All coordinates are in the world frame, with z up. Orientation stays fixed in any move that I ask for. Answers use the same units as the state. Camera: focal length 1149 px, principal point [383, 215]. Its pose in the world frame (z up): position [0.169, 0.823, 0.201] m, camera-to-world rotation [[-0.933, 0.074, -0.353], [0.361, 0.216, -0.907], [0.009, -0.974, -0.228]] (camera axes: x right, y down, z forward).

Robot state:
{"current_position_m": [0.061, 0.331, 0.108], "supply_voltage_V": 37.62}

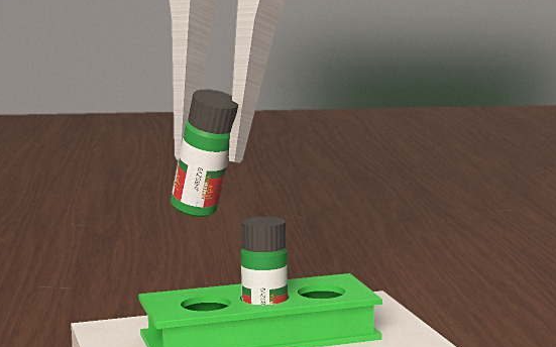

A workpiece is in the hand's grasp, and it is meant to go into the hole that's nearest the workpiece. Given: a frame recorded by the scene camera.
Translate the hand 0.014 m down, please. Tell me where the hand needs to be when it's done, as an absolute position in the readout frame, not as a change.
[0.061, 0.331, 0.094]
